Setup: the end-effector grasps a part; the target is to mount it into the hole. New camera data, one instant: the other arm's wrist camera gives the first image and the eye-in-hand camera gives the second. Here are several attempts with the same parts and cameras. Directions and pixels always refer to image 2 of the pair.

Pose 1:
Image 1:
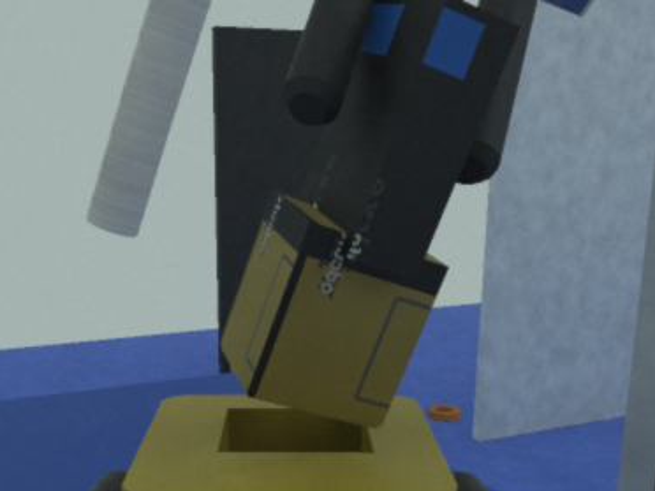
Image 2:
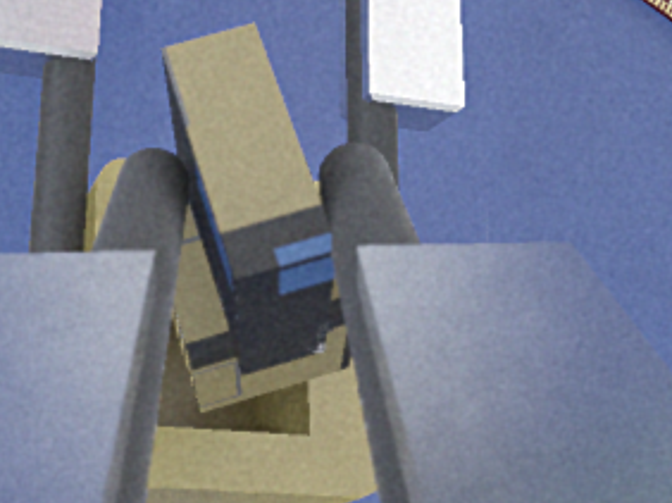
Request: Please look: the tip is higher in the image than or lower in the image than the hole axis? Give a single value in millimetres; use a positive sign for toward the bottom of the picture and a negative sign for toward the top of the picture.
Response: -2.8
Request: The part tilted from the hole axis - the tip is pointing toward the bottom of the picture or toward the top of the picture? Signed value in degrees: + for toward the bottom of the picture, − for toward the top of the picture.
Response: 2
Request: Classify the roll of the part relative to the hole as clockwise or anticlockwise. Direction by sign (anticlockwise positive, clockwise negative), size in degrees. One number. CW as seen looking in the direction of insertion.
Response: 16

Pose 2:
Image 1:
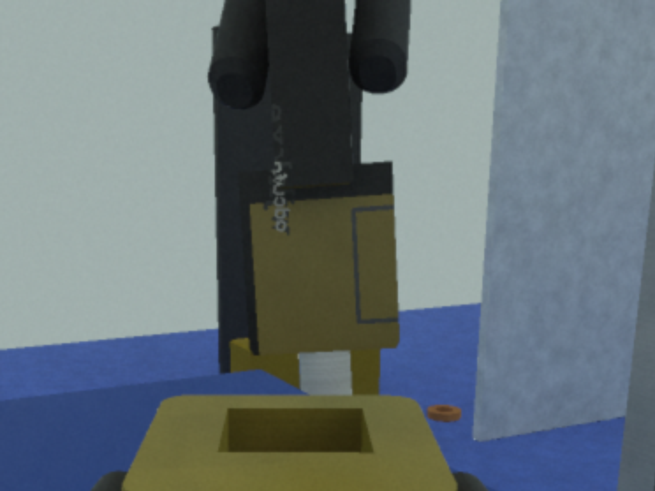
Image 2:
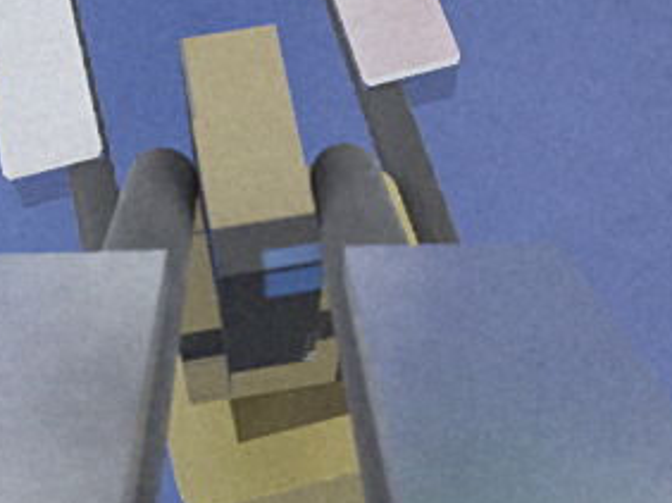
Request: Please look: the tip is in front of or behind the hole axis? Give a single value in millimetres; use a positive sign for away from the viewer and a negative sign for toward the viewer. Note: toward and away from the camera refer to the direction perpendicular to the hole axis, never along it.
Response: -0.1
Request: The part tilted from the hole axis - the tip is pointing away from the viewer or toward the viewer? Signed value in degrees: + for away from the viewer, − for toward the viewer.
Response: 9
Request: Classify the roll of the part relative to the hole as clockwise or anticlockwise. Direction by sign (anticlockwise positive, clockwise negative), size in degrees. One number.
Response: -4

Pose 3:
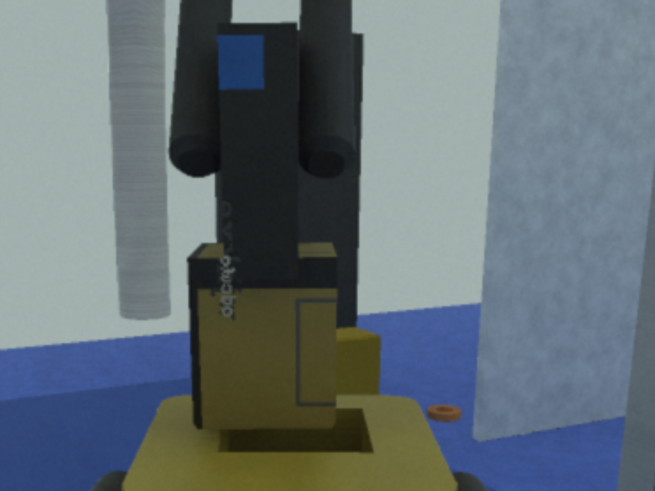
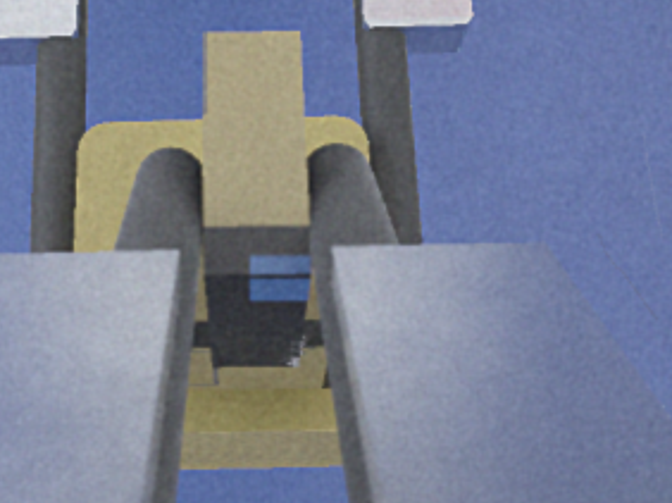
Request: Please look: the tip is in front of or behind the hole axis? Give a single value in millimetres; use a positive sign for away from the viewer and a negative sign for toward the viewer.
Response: -4.4
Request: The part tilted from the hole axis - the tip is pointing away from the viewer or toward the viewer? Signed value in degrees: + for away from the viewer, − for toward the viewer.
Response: 1
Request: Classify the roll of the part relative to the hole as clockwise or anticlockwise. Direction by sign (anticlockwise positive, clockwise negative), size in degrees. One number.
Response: 0

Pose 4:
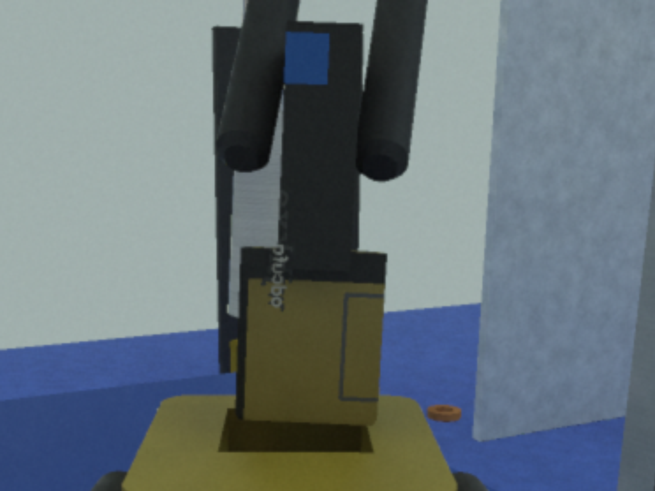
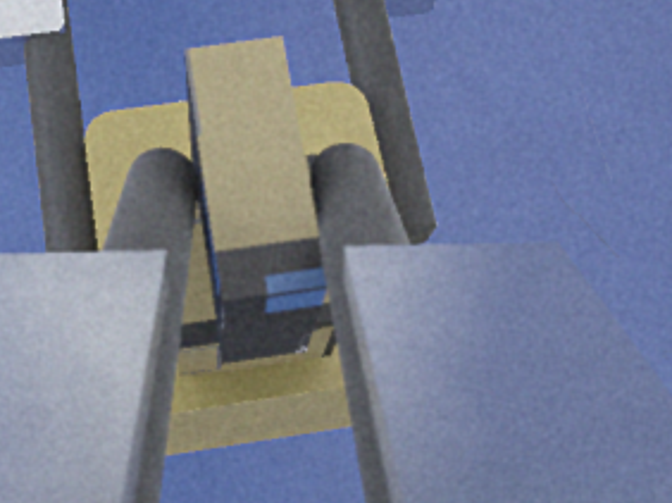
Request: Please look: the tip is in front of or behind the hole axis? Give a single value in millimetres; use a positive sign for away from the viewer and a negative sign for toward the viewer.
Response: -5.4
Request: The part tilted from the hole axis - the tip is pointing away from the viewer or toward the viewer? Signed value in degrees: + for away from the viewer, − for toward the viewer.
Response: 7
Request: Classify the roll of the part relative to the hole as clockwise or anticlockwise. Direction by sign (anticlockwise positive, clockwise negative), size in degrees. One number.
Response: -1

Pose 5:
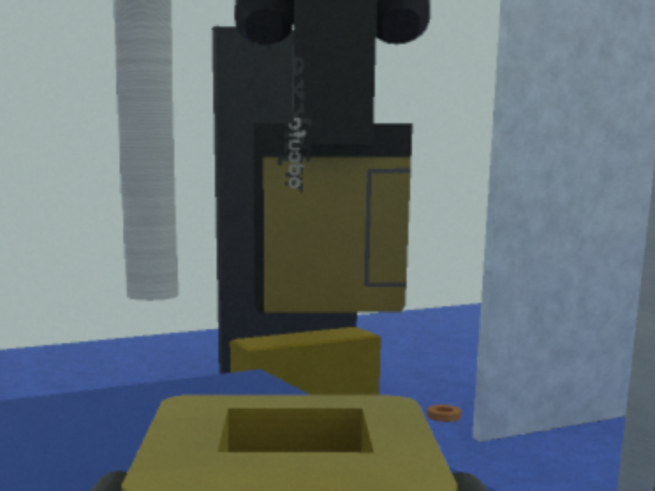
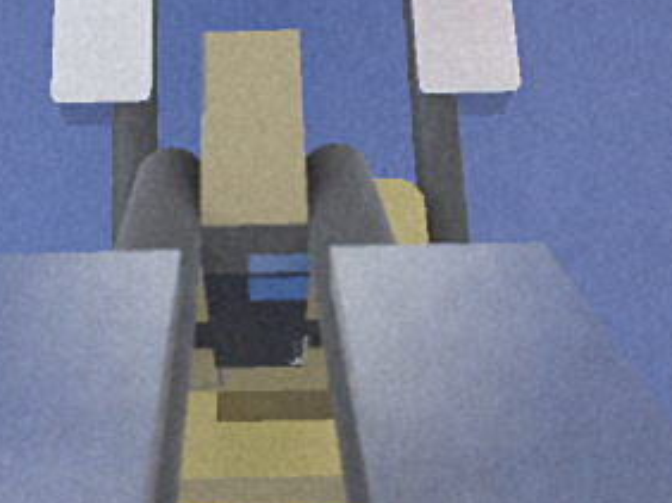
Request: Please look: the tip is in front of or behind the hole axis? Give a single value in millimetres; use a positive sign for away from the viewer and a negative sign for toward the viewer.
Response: -2.1
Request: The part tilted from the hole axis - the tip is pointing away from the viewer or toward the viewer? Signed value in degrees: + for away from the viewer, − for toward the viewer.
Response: 0
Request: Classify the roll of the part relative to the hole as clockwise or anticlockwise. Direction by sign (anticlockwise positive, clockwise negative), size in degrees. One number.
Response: 0
